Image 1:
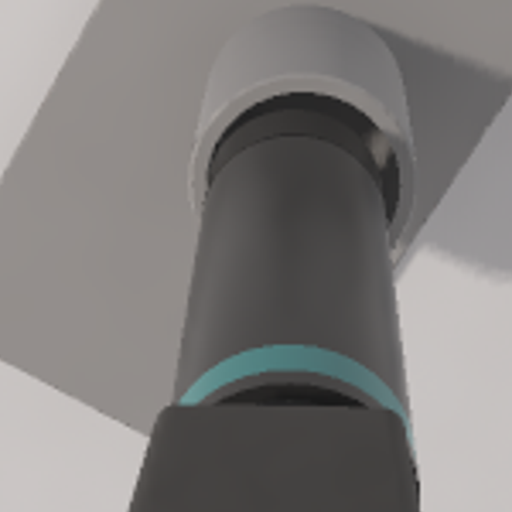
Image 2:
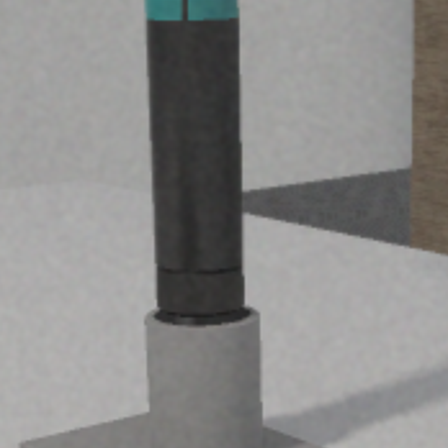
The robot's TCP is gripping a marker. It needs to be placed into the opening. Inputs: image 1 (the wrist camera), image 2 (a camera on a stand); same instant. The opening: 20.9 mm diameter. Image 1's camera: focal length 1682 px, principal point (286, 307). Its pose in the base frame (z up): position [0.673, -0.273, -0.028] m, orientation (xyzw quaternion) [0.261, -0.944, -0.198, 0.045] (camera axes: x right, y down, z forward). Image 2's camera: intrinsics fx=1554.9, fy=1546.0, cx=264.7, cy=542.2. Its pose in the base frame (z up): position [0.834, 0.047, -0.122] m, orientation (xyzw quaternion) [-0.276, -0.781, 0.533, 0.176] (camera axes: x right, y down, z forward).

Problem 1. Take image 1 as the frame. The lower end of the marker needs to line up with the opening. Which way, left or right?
Right
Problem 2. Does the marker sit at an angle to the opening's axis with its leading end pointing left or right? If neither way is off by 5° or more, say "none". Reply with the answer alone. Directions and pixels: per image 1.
none
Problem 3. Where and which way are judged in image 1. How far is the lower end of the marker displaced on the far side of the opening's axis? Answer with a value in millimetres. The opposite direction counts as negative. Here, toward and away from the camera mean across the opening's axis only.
0
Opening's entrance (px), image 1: (303, 185)
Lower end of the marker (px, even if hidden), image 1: (294, 191)
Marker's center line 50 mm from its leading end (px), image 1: (290, 402)
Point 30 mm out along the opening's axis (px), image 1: (300, 294)
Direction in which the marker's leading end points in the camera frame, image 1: [0.01, -0.40, 0.92]
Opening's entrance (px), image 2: (202, 314)
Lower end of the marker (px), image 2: (200, 308)
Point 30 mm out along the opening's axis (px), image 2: (197, 172)
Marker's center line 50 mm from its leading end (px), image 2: (193, 65)
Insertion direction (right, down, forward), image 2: [0.02, 0.93, 0.37]
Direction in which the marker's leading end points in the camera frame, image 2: [0.01, 0.93, 0.37]
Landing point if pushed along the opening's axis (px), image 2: (200, 315)
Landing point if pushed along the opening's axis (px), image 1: (294, 186)
